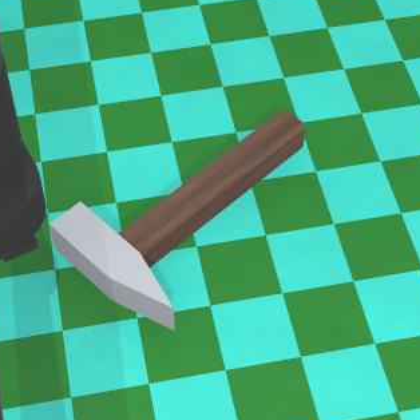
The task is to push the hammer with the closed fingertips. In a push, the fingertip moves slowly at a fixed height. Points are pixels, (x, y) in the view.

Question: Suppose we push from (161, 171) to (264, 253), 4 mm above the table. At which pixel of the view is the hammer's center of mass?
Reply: (118, 254)

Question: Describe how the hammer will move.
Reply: It slides, and turns clockwise by about 50° (seen from above).
